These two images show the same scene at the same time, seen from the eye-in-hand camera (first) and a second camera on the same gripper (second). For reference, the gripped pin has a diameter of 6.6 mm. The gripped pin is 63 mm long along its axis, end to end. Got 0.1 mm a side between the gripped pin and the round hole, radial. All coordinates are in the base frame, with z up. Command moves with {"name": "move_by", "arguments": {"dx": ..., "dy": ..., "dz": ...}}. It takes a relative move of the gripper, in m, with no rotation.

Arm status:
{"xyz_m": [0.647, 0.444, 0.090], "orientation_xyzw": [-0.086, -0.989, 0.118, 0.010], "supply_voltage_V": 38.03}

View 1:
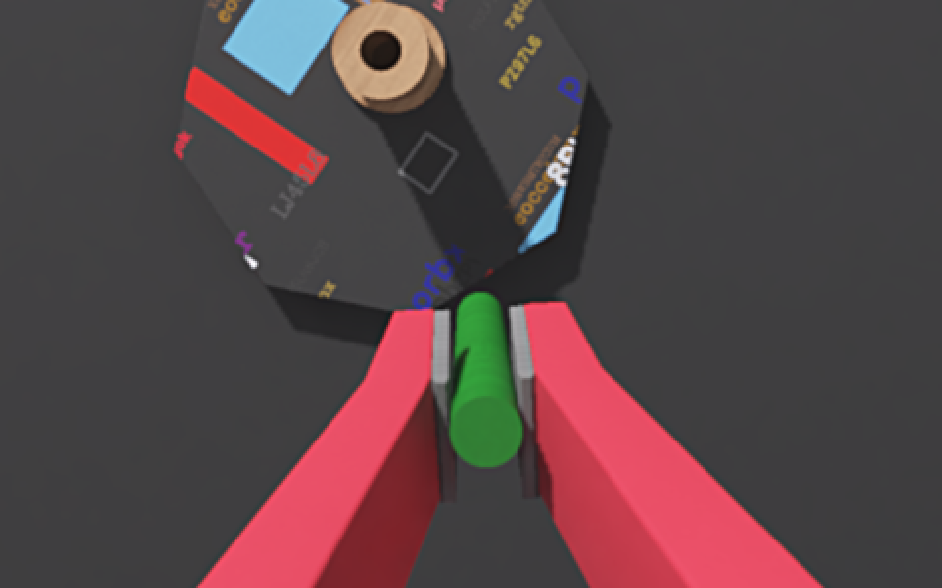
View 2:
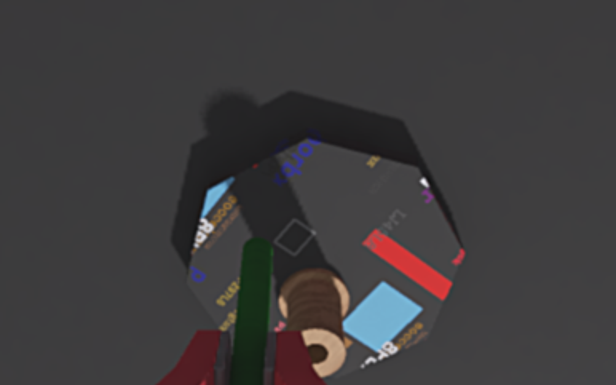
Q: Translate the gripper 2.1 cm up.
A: {"name": "move_by", "arguments": {"dx": 0.000, "dy": 0.000, "dz": 0.021}}
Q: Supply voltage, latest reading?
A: 38.03 V
